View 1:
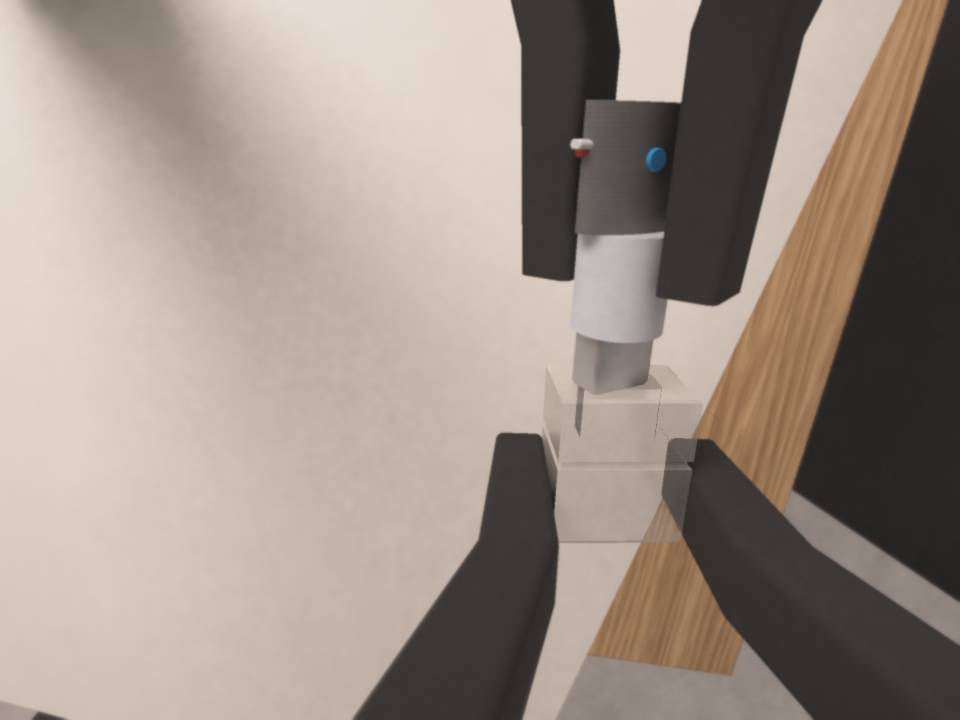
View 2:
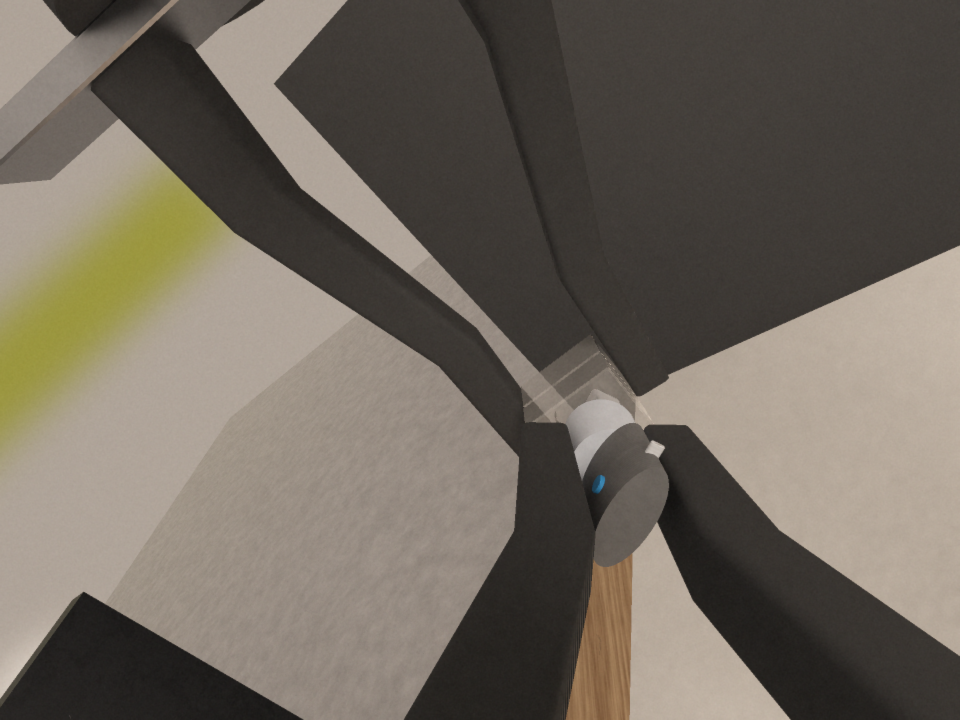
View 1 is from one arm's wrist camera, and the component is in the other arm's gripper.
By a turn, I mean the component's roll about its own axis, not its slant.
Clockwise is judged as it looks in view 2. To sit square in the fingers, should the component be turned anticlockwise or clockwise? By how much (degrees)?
Anticlockwise, 25 degrees
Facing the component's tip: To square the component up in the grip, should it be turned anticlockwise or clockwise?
Clockwise
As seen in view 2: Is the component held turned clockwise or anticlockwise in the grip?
Clockwise
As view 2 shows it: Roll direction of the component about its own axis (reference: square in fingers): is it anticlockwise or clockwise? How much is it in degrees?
Clockwise, 25 degrees
